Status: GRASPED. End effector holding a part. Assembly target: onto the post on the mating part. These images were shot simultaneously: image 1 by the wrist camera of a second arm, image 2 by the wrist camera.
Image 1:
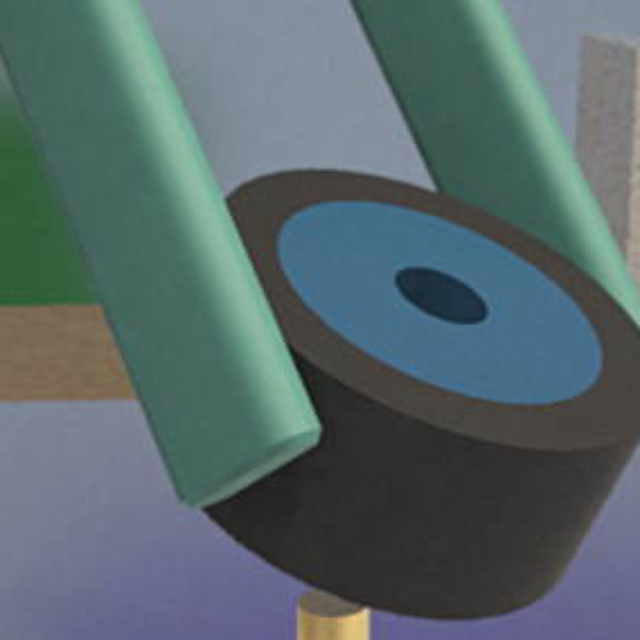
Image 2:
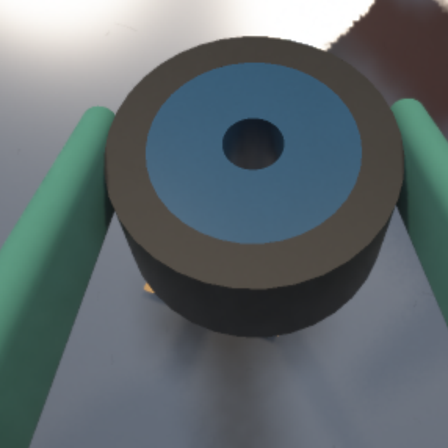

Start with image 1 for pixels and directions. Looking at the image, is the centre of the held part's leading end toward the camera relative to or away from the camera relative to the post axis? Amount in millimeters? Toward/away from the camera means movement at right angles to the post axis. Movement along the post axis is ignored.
9 mm toward
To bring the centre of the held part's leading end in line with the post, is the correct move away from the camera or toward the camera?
Away
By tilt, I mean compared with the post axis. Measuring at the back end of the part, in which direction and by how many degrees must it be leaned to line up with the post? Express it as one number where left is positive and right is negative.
+20°
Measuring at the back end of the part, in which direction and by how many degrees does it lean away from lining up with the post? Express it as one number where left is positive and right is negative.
-20°
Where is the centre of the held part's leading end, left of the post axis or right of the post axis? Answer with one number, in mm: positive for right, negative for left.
3
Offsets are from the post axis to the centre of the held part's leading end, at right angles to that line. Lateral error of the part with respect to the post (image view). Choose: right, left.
Right
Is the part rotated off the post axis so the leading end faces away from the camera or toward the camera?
Away
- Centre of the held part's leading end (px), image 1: [363, 463]
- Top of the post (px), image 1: [332, 602]
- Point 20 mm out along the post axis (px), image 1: [333, 433]
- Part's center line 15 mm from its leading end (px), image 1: [416, 348]
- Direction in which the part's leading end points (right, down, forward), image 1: [-0.33, 0.80, 0.50]
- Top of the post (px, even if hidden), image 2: [231, 254]
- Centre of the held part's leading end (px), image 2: [254, 208]
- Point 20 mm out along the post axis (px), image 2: [230, 257]
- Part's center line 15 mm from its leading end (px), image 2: [253, 165]
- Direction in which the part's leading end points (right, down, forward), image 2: [0.03, 0.62, 0.78]
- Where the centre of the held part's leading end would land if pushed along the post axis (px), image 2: [251, 212]
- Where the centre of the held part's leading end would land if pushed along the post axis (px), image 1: [361, 638]
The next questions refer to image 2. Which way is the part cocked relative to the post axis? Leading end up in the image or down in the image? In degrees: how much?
26° down
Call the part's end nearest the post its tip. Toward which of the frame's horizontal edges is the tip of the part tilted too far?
Toward the bottom edge
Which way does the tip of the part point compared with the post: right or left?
Right
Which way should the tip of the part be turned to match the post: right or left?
Left
